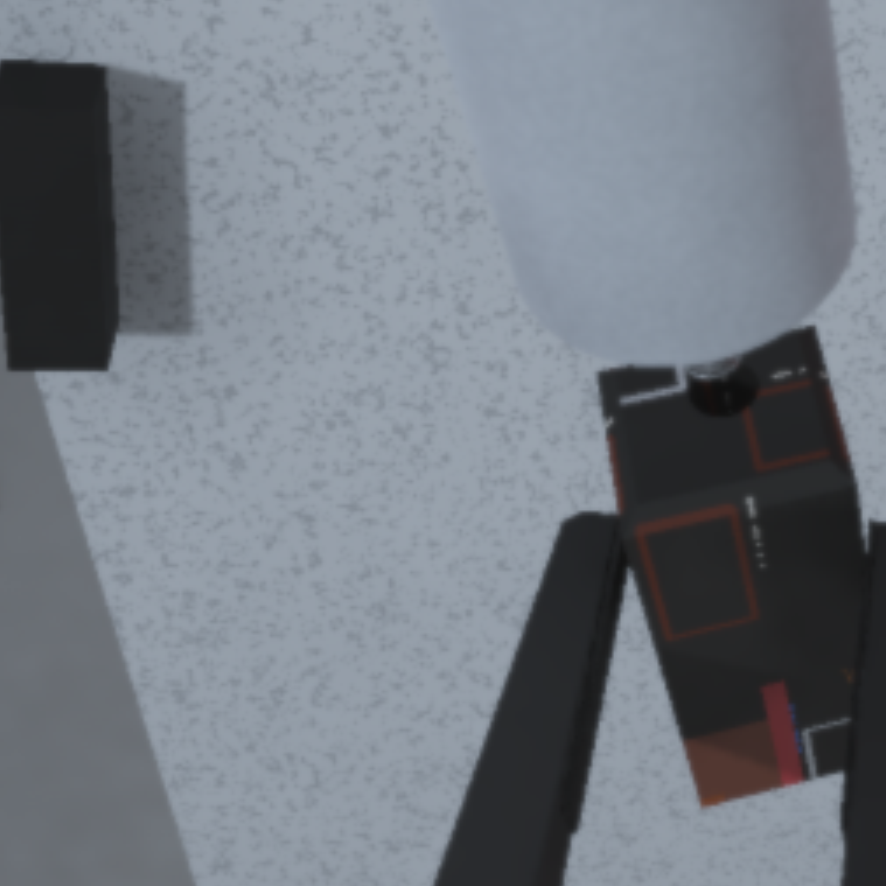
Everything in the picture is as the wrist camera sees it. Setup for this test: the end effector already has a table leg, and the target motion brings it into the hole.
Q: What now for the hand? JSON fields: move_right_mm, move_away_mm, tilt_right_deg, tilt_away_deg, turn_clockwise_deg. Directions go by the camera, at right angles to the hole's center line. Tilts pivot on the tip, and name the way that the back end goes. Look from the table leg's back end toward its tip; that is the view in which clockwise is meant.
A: {"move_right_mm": 0.5, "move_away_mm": 4.4, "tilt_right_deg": 0, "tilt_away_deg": 0, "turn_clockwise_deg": 0}
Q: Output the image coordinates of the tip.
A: (712, 356)
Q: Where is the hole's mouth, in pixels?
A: (724, 388)
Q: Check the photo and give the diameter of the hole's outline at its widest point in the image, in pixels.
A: 71
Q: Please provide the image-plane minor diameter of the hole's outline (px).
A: 55
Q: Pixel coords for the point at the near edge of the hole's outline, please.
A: (729, 416)
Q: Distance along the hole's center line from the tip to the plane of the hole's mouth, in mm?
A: 10.6 mm
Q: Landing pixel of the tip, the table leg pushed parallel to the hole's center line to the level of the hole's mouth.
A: (725, 423)
